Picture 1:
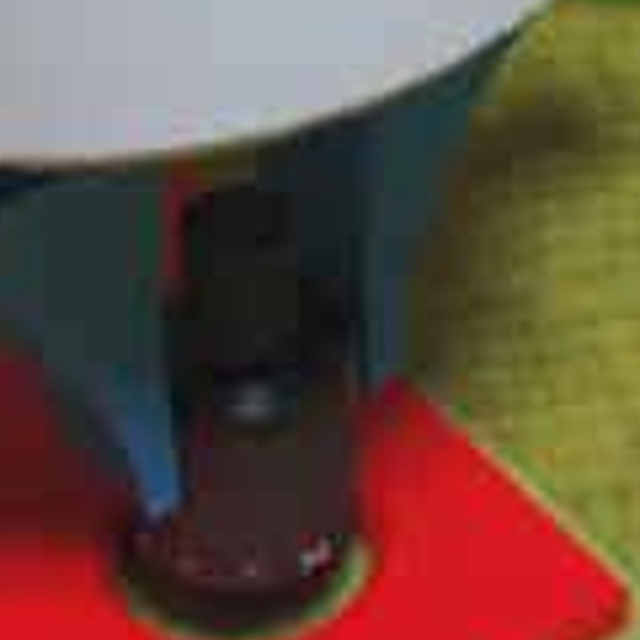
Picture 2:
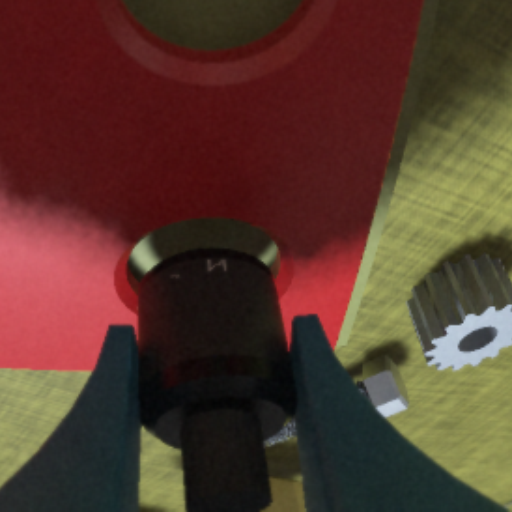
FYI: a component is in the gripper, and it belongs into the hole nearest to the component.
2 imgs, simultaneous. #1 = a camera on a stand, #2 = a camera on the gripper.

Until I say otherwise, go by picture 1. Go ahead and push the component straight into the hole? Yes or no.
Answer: Yes. It's lined up and straight, so slide it straight in.
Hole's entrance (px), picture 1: (243, 539)
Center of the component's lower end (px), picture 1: (249, 541)
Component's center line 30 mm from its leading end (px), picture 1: (238, 292)
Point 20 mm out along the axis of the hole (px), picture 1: (236, 375)
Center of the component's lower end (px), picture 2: (205, 283)
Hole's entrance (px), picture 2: (204, 279)
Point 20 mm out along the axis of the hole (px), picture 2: (215, 385)
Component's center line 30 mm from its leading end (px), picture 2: (223, 450)
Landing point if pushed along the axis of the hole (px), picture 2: (205, 282)
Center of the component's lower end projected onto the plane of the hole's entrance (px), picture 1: (249, 542)
